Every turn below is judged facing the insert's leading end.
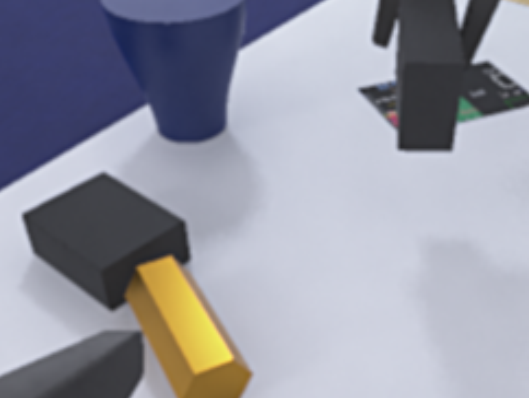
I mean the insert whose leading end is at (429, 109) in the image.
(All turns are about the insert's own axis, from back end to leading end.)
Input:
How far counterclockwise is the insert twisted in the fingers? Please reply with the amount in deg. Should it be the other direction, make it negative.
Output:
+15
